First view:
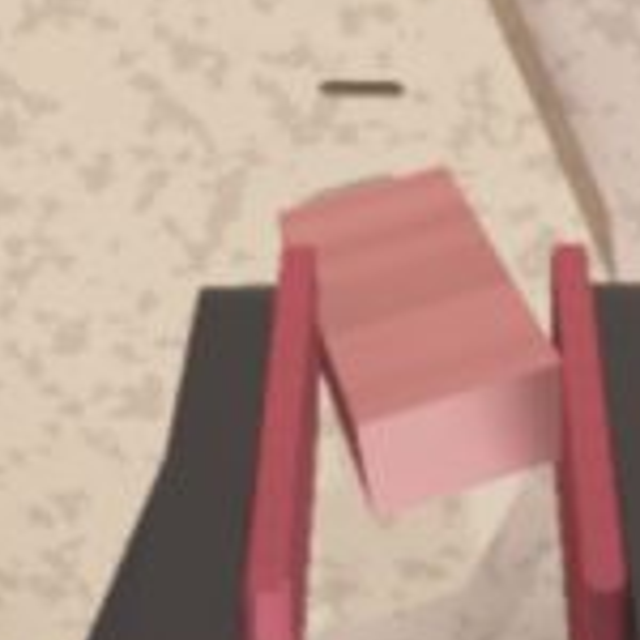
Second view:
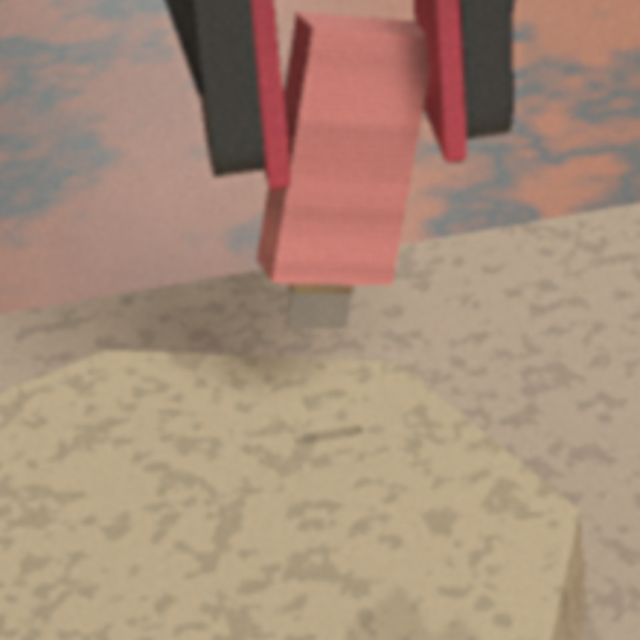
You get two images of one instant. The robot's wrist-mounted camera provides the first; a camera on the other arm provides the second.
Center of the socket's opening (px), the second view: (328, 435)
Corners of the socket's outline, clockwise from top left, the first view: (318, 80), (404, 82), (404, 99), (319, 97)
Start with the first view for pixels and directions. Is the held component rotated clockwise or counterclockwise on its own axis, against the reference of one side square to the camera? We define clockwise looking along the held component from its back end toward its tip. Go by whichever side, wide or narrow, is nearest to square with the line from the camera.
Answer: Clockwise
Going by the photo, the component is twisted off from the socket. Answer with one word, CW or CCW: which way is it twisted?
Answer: CCW
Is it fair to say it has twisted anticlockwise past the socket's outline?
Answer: Yes
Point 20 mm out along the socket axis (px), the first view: (343, 266)
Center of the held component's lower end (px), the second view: (315, 326)
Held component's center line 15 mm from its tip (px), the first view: (404, 303)
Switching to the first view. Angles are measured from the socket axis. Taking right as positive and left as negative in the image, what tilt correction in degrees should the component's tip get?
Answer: 15°
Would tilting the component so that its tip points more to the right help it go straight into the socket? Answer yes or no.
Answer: yes
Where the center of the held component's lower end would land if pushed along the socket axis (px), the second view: (328, 434)
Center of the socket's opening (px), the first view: (361, 89)
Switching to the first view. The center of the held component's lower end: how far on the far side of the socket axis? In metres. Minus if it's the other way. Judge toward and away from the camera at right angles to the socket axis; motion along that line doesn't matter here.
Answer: 0.000
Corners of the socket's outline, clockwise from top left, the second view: (294, 437), (360, 424), (363, 433), (295, 446)
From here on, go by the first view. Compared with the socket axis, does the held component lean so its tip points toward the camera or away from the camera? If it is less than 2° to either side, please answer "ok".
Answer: Away
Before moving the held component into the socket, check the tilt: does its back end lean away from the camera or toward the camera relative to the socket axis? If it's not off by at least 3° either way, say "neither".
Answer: Toward
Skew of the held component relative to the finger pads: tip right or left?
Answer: Left
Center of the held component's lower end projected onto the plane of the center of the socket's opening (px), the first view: (361, 88)
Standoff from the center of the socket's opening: 0.012 m
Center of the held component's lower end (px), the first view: (351, 189)
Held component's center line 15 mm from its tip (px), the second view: (340, 172)
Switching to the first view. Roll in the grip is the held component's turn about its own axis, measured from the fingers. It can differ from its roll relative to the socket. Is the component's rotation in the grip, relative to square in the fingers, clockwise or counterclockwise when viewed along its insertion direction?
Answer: Counterclockwise
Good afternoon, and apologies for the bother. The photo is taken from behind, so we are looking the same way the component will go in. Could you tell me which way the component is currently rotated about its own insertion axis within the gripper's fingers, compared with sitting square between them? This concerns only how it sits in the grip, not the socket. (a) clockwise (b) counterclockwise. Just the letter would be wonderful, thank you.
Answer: b
